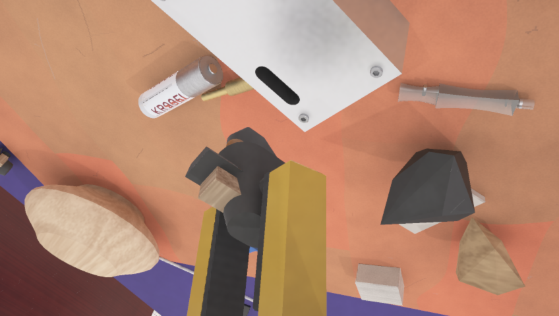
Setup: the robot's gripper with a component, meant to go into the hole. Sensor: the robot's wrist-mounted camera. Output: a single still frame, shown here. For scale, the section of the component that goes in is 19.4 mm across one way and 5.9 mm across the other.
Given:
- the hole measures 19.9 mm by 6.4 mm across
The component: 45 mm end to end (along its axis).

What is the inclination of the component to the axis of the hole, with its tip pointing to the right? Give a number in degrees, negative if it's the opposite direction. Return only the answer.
-12
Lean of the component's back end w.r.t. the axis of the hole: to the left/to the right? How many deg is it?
right, 12°
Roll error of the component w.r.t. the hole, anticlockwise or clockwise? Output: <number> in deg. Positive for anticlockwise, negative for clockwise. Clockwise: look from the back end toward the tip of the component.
+2
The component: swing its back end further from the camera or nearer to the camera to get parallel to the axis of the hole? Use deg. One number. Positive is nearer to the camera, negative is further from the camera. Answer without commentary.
-22
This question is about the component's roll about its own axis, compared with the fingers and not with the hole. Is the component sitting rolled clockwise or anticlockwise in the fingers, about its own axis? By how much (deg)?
clockwise, 1°
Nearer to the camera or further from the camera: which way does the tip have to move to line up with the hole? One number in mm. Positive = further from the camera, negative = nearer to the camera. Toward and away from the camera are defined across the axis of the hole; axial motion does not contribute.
-3.0
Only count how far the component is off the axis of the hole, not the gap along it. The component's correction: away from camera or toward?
Toward the camera.
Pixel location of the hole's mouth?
[277, 86]
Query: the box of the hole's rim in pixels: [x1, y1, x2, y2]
[255, 66, 299, 104]
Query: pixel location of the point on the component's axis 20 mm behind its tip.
[254, 169]
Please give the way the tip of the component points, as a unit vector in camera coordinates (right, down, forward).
[-0.04, -0.55, 0.83]
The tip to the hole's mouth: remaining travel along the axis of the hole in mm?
22.7 mm
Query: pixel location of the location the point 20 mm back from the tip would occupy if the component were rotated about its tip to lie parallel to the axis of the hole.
[233, 181]
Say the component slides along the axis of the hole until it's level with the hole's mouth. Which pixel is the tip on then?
[274, 91]
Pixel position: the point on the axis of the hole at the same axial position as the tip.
[257, 129]
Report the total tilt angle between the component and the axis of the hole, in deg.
25°
